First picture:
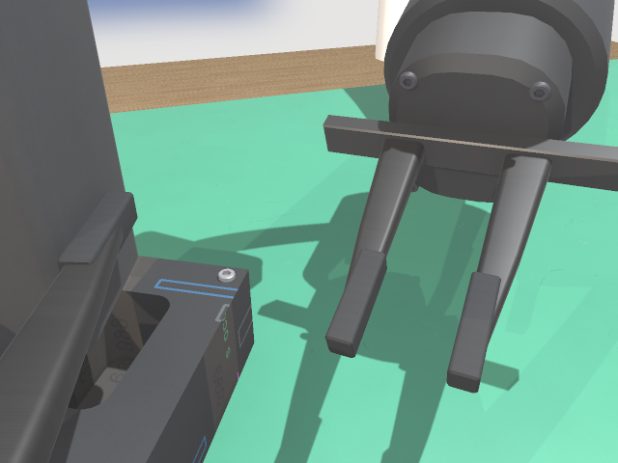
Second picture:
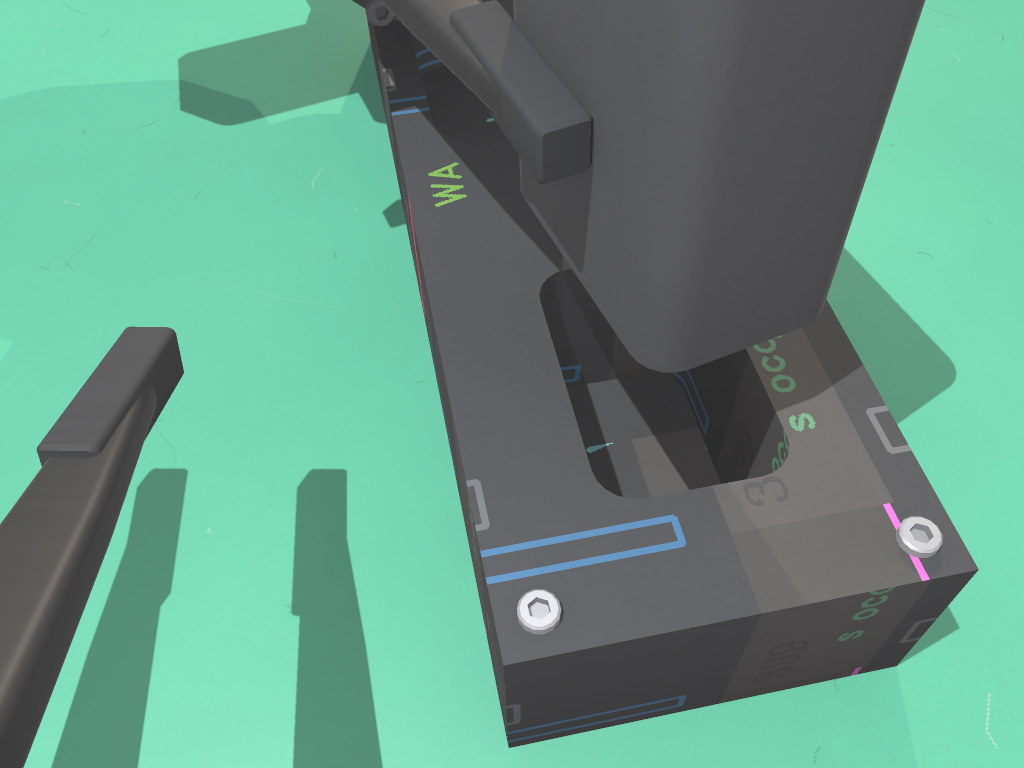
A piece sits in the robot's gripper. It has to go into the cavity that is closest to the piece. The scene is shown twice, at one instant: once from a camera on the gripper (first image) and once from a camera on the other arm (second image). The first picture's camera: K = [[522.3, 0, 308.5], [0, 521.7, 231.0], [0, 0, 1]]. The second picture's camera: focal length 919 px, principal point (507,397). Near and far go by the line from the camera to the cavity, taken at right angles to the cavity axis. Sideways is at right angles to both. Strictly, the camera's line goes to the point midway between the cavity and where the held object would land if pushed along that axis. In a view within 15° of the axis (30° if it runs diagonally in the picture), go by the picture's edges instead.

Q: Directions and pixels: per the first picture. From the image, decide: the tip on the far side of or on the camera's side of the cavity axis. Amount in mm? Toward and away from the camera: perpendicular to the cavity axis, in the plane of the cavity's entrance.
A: Camera's side, 3.8 mm

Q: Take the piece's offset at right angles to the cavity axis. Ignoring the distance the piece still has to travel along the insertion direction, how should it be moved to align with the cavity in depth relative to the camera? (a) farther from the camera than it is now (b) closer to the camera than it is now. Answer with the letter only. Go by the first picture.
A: a

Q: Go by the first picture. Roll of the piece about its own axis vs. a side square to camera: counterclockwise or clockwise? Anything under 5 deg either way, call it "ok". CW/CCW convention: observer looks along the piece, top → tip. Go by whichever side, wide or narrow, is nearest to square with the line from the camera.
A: Clockwise

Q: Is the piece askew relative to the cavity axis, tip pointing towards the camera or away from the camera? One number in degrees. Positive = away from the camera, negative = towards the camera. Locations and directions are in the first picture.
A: 1

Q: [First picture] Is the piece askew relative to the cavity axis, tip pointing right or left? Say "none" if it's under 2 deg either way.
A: none

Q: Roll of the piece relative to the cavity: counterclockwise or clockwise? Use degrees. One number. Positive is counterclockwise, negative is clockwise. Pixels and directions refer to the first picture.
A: 12

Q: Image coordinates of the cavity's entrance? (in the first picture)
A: (95,340)

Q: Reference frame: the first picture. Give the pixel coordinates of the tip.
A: (65,298)

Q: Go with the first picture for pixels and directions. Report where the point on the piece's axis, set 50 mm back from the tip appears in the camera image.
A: (4,99)

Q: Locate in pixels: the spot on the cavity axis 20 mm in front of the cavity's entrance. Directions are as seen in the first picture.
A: (78,282)

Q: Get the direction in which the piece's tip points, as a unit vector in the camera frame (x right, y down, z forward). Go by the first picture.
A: [-0.01, 0.84, 0.54]

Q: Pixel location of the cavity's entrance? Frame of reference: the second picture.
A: (655,363)

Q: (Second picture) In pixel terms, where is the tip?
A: (661,244)

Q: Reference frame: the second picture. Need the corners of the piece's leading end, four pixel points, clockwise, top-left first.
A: (517,182), (669,135), (829,315), (652,381)

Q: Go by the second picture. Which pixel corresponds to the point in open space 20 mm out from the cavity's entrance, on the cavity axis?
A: (672,266)

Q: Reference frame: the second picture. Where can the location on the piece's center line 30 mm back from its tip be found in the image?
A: (686,39)

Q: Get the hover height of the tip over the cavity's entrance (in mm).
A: 18.9 mm

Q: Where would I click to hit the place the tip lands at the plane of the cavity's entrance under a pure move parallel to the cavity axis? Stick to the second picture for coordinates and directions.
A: (647,336)

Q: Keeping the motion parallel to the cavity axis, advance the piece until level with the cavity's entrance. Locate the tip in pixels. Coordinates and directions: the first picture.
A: (83,354)
